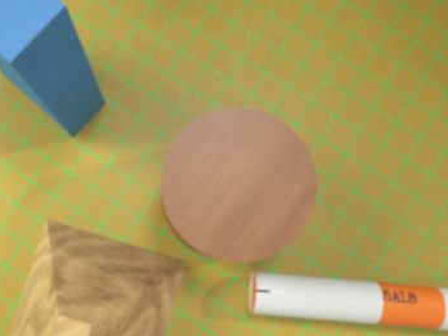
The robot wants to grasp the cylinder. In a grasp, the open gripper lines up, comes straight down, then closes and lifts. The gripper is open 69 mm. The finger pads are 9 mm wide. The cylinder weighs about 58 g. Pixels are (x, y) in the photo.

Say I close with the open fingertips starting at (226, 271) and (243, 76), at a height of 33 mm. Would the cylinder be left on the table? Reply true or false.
false
